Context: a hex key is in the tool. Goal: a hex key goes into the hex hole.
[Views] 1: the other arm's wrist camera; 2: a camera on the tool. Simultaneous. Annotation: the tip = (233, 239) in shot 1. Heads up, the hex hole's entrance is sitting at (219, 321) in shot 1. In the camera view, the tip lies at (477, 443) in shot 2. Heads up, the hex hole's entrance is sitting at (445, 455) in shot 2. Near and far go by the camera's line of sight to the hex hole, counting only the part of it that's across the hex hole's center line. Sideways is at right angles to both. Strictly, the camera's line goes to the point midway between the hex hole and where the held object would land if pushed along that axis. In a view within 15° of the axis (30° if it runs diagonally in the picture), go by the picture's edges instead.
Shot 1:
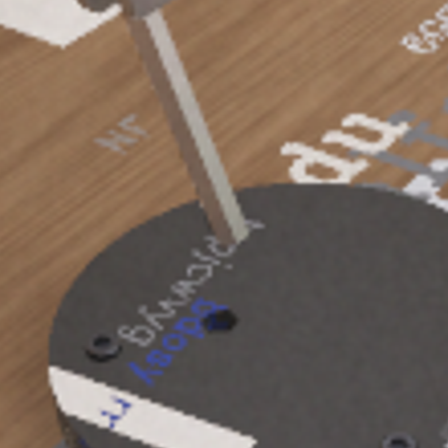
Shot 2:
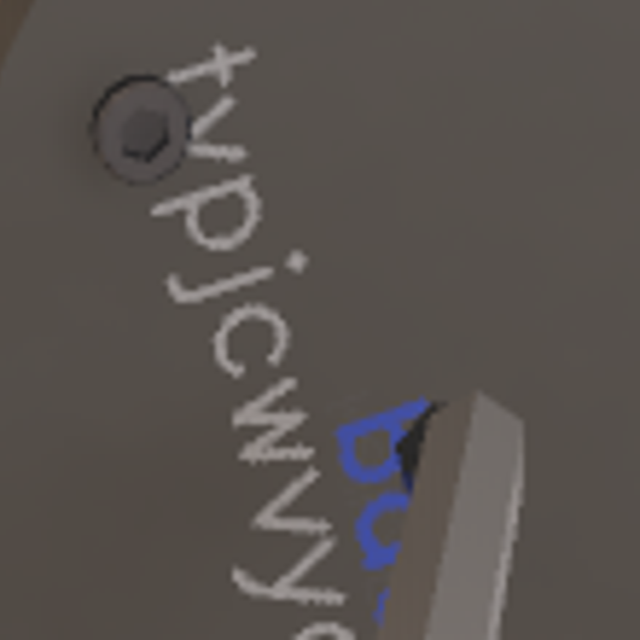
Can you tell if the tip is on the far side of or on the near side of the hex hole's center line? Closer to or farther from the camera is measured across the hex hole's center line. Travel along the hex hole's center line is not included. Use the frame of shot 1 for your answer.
Far side

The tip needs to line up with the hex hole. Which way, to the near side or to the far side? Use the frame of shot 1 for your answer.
Near side

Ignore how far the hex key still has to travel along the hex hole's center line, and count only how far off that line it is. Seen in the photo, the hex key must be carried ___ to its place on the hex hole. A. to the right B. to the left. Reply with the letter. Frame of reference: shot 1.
B

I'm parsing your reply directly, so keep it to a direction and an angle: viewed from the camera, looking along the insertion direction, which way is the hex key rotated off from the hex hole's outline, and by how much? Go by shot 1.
clockwise 14°

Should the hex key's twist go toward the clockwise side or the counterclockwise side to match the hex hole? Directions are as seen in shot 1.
counterclockwise

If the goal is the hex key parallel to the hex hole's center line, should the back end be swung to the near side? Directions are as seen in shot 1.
Yes
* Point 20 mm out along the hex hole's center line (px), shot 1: (210, 207)
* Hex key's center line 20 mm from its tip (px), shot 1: (182, 112)
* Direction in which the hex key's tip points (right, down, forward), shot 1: [0.32, 0.85, 0.41]
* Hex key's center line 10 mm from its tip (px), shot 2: (455, 553)
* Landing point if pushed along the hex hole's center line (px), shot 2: (419, 351)
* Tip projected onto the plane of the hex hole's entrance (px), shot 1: (237, 299)

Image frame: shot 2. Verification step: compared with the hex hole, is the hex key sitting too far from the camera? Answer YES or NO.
NO

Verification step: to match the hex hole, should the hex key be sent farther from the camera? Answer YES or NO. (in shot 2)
YES
